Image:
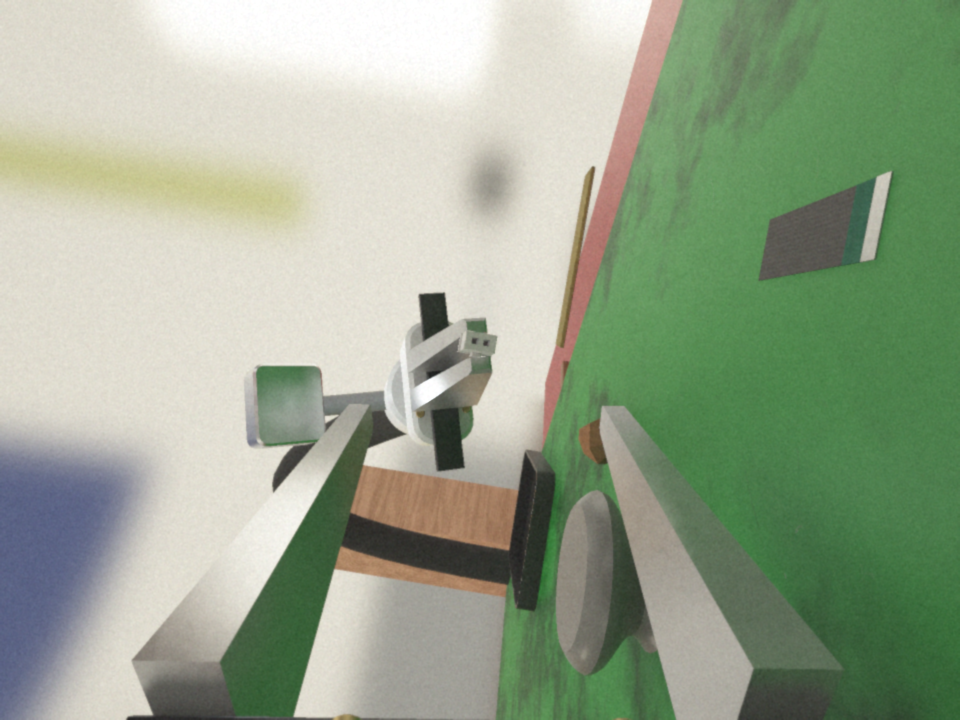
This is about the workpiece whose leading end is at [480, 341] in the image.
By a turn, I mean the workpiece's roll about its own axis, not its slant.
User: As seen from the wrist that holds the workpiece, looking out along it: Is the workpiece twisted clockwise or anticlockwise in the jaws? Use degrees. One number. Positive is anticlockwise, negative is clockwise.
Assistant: 15
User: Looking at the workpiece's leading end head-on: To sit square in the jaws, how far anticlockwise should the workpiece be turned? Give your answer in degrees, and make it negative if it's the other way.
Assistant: 15
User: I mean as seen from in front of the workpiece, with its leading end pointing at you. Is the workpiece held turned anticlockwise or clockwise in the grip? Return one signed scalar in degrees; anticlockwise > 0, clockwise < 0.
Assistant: -15
